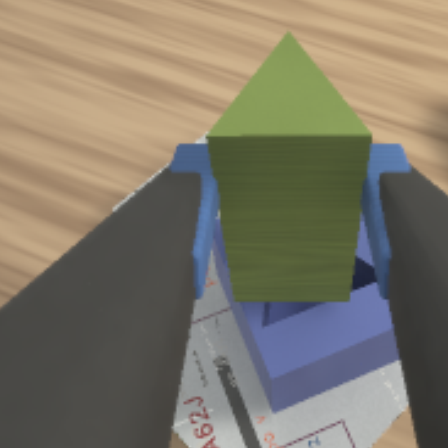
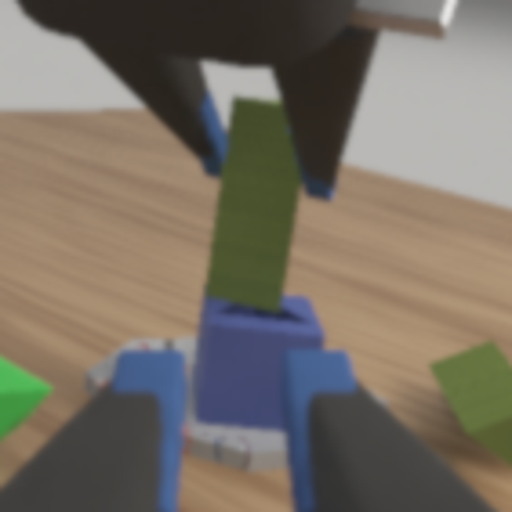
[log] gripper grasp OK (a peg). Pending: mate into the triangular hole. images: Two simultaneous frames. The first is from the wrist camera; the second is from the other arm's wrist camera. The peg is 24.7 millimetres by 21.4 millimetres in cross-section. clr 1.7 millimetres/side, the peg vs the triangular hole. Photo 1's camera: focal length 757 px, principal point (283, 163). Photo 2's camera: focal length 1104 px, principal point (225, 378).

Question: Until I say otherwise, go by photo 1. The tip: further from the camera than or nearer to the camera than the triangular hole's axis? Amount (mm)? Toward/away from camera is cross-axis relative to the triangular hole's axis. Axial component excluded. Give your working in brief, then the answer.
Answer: Photo 1: tip at (291, 271), triangular hole at (309, 267)
Photo 2: tip at (248, 300), triangular hole at (262, 309)
Let g be the gap along the axis, d the offset away from photo 1's camera, and s the offset to the right in photo 1
s ≈ -4.0 mm
In photo 1 it looks -1.2 mm out along the axis: 0.39 g + 0.92 d + 0.03 s = -1.2
In photo 2 it looks 2.2 mm out along the axis: 0.96 g + 0.28 d - 0.09 s = 2.2
Solving: g = 2.6 mm, d = -2.3 mm
So: Nearer, 2.3 mm

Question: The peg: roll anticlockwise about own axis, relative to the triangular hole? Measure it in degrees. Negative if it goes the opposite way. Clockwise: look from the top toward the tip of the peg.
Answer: -23

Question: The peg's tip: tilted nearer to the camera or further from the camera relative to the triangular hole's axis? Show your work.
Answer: Tip at (291, 271)
50 mm back along its center line: (289, 139)
If it were straight, that would be at (294, 154)
The difference has a component of 15.0 px further from the camera
At about 5.15 px/mm, that's 15.0 / 5.15 = 2.9 mm
Its top leans asin(2.9 / 50) = 3° that way, so its tip points nearer to the camera
So: Nearer

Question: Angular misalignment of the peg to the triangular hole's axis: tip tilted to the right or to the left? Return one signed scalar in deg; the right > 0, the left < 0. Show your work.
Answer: Tip at (291, 271)
50 mm back along its center line: (289, 139)
If it were straight, that would be at (294, 154)
The difference has a component of 5.6 px to the left
At about 6.1 px/mm, that's 5.6 / 6.1 = 0.9 mm
Its top leans asin(0.9 / 50) = 1° that way, so its tip points to the right
So: +1

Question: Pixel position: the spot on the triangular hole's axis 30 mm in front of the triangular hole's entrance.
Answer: (314, 206)

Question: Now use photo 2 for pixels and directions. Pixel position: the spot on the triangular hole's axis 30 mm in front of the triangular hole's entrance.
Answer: (276, 216)

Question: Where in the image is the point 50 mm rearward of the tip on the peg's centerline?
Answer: (273, 138)

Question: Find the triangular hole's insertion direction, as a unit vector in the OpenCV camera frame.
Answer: [-0.14, 0.92, 0.36]

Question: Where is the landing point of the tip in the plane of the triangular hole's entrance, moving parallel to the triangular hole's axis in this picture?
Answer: (247, 308)

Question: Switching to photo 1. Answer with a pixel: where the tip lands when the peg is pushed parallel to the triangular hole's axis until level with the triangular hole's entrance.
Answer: (291, 276)
